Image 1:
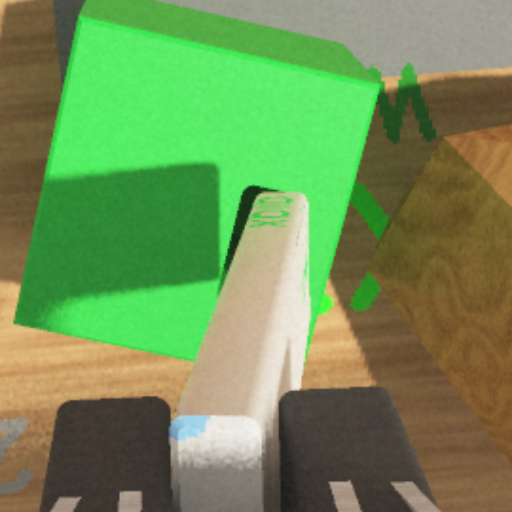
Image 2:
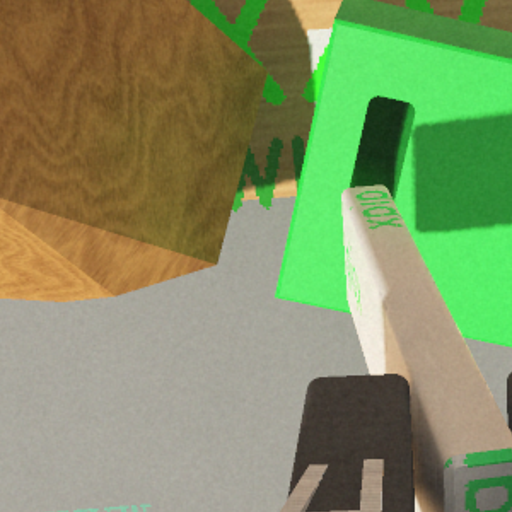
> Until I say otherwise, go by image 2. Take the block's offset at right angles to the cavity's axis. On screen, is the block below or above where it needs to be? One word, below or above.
below

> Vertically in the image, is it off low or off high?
Low

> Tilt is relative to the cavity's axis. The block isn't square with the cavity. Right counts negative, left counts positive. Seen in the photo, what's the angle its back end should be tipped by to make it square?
9°

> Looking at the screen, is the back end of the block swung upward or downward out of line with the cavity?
downward

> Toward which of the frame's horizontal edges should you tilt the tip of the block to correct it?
Toward the bottom edge

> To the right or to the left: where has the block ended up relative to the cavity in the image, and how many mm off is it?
To the left, 1.8 mm

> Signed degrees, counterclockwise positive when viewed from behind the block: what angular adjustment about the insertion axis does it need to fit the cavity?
-15

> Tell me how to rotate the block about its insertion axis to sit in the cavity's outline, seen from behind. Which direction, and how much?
Clockwise, 15 degrees
